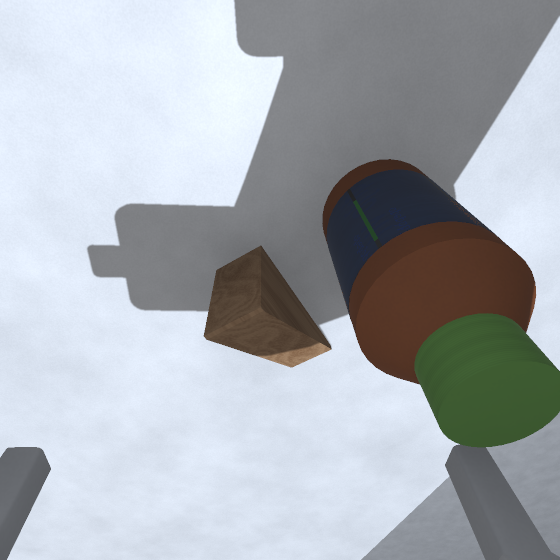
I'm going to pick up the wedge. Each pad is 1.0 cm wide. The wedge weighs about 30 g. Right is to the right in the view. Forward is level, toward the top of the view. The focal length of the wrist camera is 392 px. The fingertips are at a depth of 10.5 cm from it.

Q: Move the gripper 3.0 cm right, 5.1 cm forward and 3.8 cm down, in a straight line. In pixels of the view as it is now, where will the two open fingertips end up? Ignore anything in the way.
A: [162, 215] and [535, 225]

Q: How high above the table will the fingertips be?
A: 6.2 cm

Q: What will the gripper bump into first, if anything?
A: The bottle

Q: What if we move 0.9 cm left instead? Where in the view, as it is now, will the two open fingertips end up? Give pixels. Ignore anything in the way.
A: [11, 460] and [415, 457]
